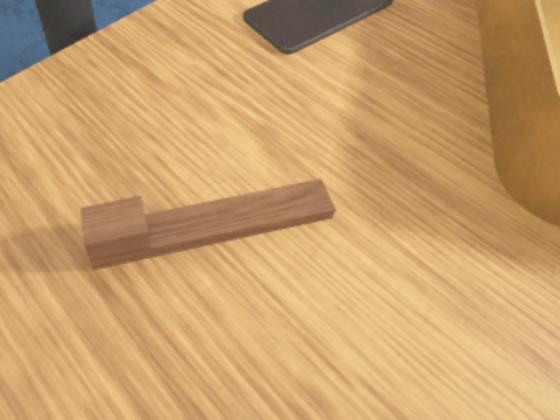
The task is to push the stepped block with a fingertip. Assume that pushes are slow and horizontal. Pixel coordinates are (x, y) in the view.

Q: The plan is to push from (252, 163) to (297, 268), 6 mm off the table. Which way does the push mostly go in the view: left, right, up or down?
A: down

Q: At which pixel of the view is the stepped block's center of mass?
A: (184, 224)

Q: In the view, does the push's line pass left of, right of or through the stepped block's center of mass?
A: Right of it

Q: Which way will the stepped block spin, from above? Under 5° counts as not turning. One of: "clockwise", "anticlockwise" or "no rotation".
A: clockwise
